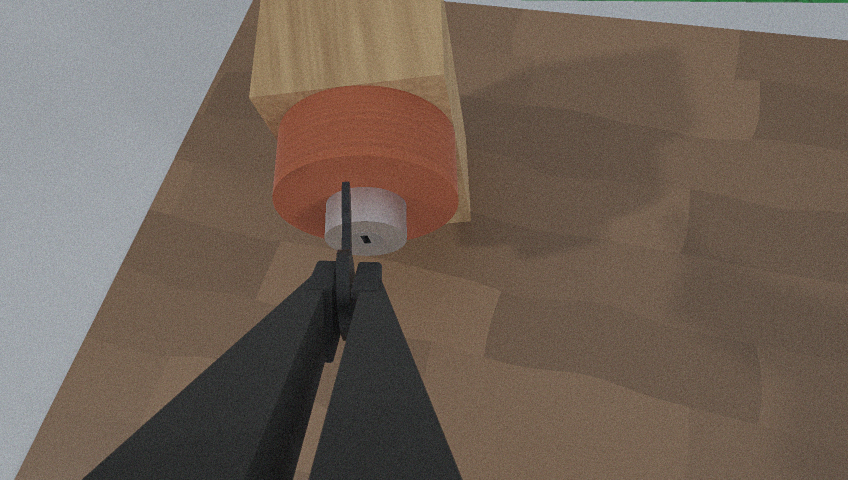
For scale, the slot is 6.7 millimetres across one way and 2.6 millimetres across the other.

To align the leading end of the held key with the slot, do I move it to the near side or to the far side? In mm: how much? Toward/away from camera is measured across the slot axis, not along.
43.2 mm to the far side
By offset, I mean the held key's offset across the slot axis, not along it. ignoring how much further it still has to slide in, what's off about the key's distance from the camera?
it's too close
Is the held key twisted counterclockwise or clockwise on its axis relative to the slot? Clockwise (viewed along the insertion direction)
Clockwise
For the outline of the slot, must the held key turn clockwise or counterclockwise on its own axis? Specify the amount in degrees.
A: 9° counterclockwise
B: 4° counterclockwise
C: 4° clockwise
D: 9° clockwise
A
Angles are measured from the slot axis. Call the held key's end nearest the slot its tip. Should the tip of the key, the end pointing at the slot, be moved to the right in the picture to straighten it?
Yes
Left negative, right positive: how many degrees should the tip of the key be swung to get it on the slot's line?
2°
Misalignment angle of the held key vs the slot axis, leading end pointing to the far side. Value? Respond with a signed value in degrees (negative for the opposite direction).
9
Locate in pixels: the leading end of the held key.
(346, 183)
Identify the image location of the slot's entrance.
(365, 239)
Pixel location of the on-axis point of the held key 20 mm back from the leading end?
(346, 240)
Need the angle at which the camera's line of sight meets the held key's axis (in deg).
51
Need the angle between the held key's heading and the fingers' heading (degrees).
35
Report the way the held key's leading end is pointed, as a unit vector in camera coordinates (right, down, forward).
[-0.08, -0.83, 0.56]
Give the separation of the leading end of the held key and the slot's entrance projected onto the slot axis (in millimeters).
2.4
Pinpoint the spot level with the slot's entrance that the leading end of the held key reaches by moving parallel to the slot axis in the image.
(346, 176)
